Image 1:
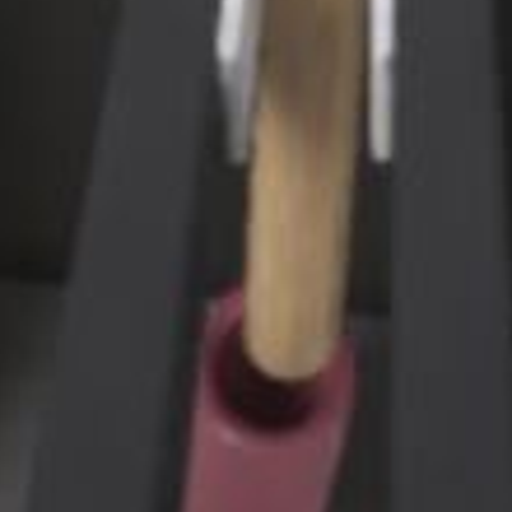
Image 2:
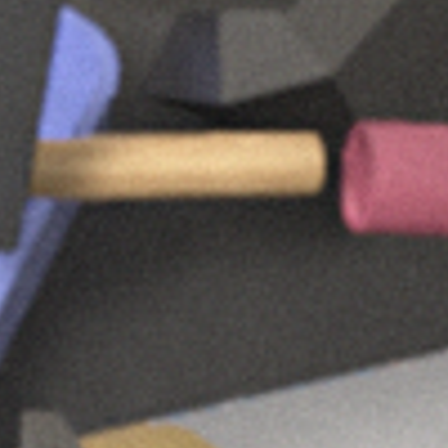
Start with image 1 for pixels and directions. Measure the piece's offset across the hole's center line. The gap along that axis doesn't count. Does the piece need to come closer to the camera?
No.

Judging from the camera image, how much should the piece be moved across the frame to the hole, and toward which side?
0.9 mm toward the left

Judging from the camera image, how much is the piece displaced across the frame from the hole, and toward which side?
0.9 mm toward the right

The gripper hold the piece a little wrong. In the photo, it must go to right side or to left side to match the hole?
Left side

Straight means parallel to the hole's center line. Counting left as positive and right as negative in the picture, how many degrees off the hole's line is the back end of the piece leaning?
6°
